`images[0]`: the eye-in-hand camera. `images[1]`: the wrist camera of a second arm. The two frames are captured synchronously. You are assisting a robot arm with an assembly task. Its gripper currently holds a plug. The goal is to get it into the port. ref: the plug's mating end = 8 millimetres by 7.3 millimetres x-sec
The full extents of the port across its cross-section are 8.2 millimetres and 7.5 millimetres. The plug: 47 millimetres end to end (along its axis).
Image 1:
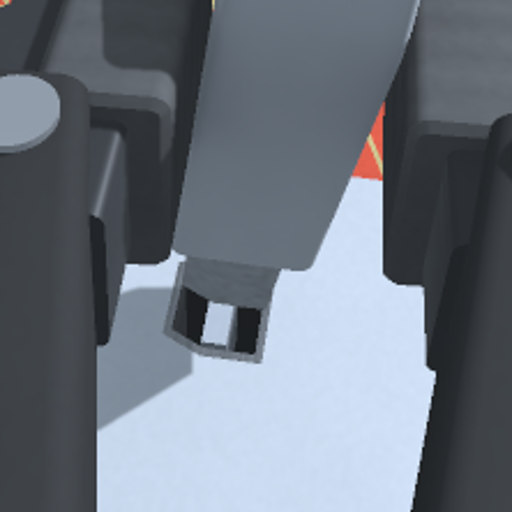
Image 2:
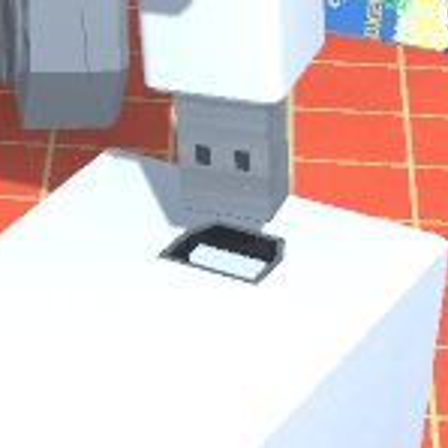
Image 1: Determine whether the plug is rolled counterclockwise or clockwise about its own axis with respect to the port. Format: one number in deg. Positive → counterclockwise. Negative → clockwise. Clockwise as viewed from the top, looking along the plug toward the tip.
4
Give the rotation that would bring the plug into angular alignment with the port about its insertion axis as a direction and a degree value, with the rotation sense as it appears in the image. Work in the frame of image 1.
clockwise 4 deg
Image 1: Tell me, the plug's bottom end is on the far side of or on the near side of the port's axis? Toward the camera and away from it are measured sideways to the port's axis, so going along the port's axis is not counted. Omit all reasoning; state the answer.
far side
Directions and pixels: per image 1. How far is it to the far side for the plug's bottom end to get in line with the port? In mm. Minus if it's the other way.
-0.9
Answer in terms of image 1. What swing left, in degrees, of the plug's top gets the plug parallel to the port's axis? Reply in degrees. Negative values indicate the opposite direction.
7
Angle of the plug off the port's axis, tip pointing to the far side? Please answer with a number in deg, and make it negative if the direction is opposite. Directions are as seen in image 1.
6
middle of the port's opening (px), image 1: (220, 303)
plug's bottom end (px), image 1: (228, 259)
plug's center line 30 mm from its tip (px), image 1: (288, 65)
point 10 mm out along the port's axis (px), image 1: (222, 241)
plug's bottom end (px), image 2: (242, 194)
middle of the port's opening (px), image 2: (228, 250)
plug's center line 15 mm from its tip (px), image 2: (233, 33)
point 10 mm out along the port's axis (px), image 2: (238, 143)
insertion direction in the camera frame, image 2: [-0.02, 0.78, 0.62]
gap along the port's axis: 5.7 mm
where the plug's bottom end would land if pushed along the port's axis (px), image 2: (237, 255)
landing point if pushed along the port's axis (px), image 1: (227, 293)
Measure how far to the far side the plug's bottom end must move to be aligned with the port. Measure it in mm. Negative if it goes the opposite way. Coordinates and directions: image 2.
0.8
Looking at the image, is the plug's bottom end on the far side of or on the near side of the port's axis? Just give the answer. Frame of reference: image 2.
near side
